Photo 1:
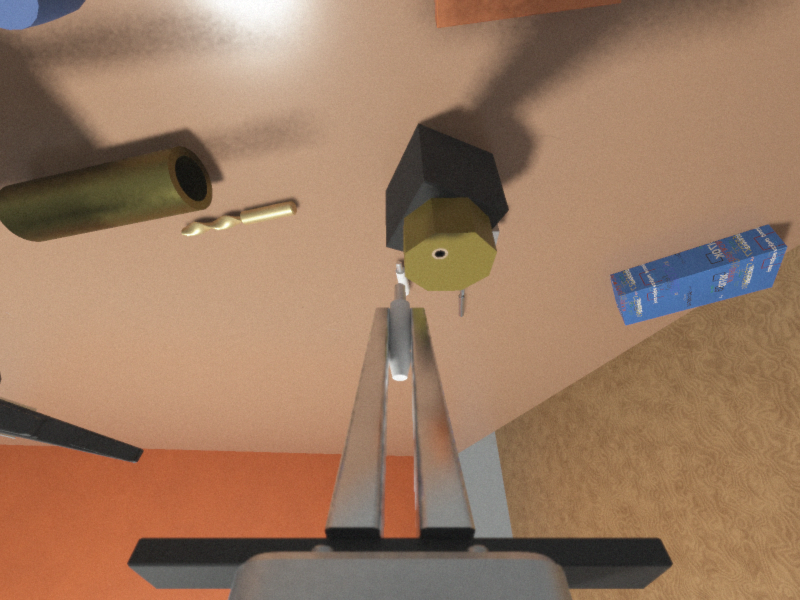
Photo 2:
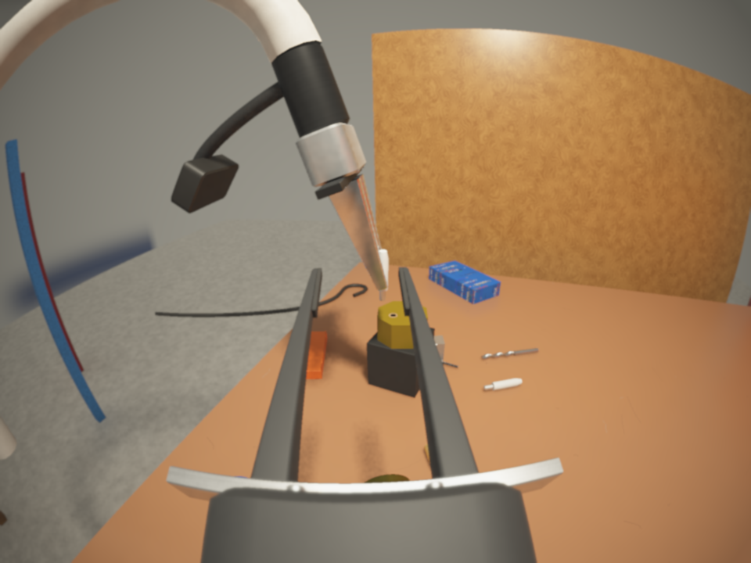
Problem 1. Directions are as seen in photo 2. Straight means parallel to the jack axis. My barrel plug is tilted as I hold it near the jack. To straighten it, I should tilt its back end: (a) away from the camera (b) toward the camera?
a
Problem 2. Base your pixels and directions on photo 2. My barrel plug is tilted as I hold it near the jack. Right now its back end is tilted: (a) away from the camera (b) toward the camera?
b
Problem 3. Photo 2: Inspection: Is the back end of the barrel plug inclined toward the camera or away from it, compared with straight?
The back end is inclined 1.6° toward the camera.
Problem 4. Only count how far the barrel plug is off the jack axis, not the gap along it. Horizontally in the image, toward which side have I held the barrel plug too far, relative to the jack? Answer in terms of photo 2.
The left.
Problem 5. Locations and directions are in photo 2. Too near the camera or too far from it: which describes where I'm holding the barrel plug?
Too near the camera.
